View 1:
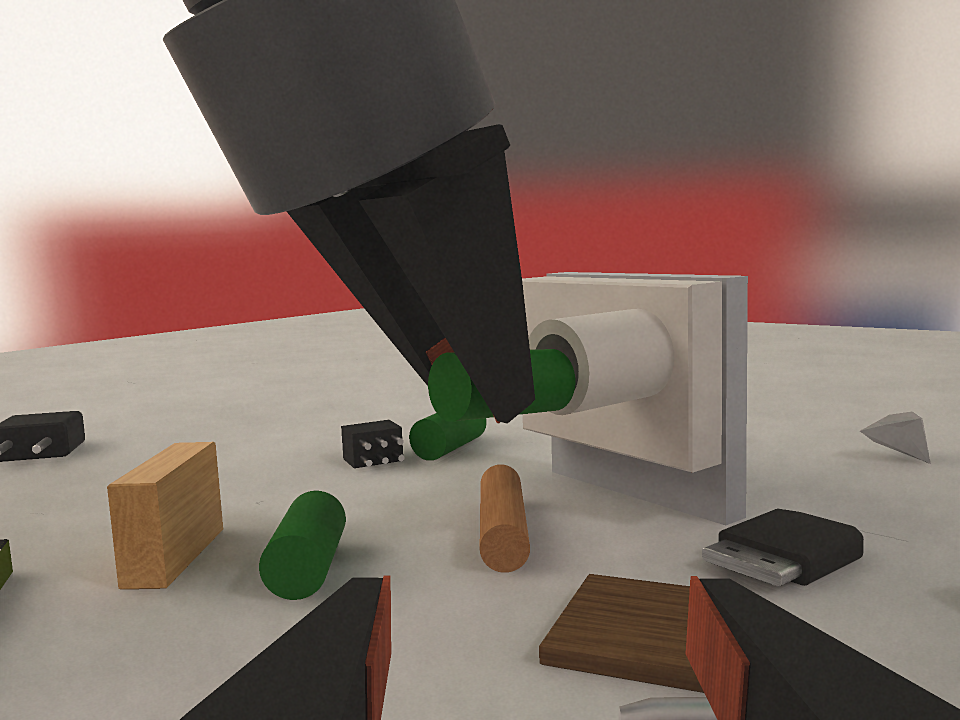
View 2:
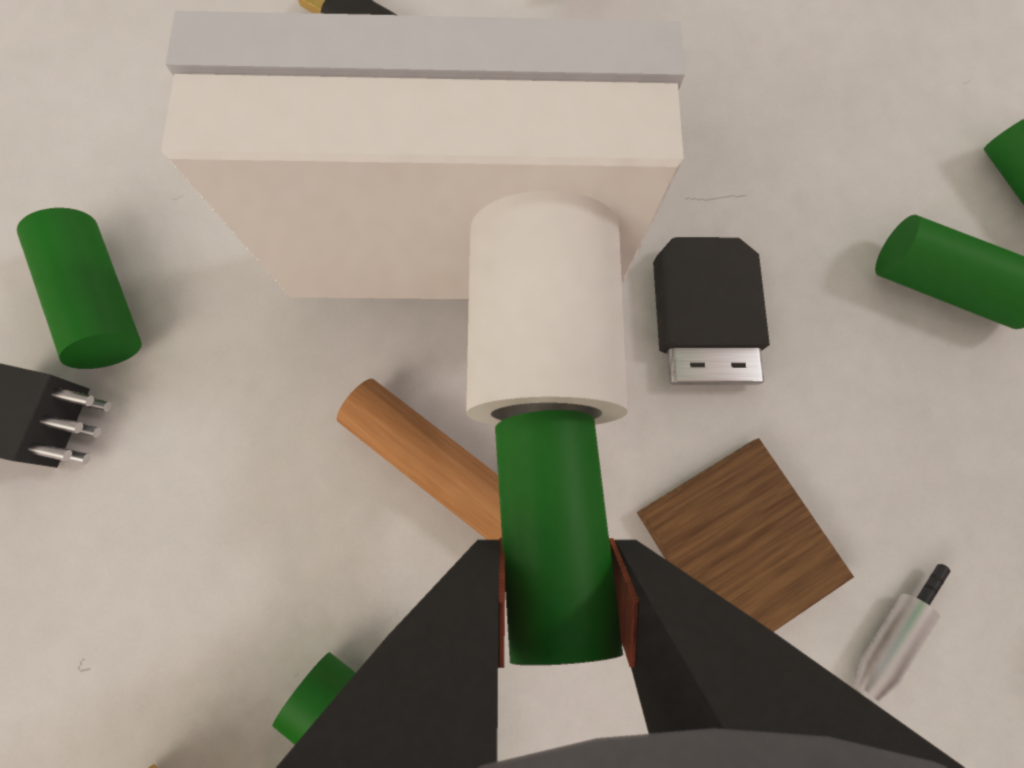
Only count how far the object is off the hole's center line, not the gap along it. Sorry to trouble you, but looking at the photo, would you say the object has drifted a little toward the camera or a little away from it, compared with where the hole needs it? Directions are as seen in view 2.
away

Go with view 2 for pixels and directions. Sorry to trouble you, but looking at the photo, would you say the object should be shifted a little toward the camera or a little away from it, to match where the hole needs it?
toward

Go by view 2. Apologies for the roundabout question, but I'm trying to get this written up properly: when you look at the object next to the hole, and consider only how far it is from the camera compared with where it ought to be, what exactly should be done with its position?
Move it closer to the camera

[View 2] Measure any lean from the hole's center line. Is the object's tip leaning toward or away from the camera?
It's leaning away from the camera.

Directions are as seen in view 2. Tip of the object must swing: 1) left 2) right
2

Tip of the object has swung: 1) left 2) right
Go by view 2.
1

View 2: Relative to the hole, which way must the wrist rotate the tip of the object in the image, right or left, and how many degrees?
Right, 4 degrees
